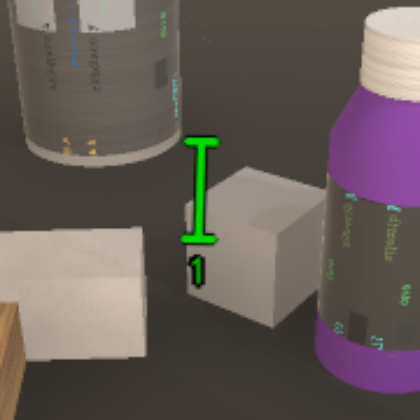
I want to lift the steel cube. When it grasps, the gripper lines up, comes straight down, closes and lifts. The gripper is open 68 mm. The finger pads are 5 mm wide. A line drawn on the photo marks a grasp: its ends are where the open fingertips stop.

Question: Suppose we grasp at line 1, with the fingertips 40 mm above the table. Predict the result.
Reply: The fingers miss it, and close on air.
